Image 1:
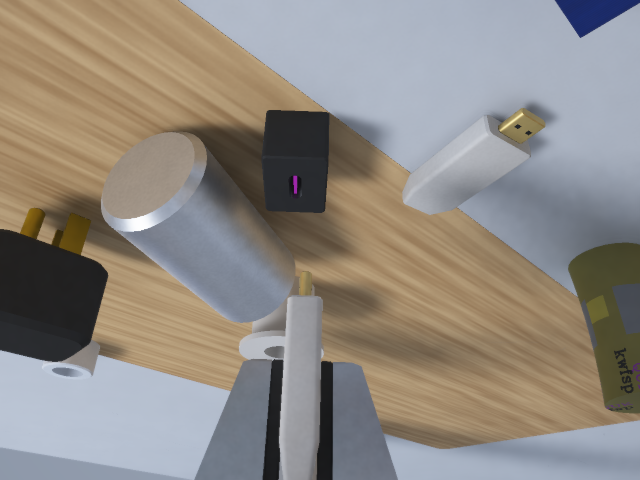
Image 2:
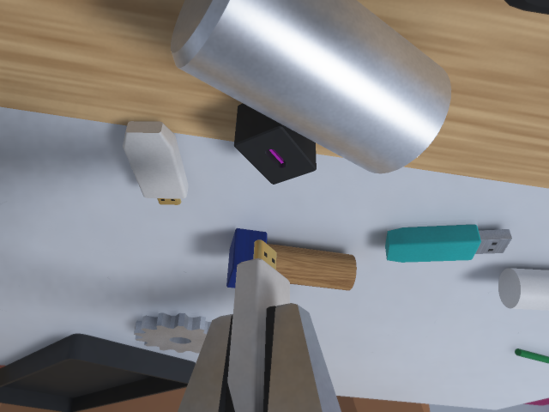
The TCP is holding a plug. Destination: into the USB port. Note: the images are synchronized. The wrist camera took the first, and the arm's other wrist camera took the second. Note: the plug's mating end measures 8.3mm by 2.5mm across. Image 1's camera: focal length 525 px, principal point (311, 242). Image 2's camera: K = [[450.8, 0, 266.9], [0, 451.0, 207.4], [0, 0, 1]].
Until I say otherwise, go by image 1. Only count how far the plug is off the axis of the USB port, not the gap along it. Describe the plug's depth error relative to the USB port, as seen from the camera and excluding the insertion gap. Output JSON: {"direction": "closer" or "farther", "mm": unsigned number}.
{"direction": "closer", "mm": 1.7}

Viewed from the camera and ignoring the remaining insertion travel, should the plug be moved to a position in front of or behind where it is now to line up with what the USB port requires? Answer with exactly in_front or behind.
behind

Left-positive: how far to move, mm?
3.4 mm

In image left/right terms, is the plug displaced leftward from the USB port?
No
